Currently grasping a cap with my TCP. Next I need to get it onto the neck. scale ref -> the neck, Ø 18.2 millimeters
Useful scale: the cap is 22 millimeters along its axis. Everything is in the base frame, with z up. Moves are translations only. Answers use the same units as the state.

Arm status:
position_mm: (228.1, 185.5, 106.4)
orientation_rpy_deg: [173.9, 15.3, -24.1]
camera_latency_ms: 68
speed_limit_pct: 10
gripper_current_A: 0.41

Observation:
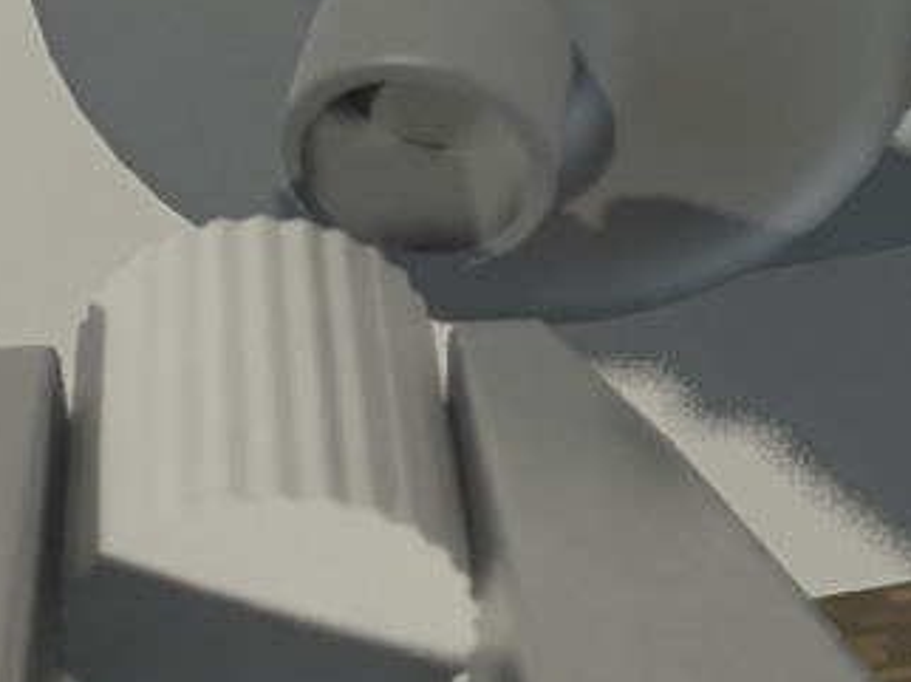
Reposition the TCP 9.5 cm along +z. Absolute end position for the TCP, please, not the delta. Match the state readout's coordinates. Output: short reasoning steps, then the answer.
Now at (228.1, 185.5, 106.4)
Move by (0.0, 0.0, 95.0)
x: 228.1 + 0.0 = 228.1
y: 185.5 + 0.0 = 185.5
z: 106.4 + 95.0 = 201.4
=> (228.1, 185.5, 201.4)

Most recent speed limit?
10%

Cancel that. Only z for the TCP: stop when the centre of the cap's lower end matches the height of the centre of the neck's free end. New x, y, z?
(228.1, 185.5, 95.1)
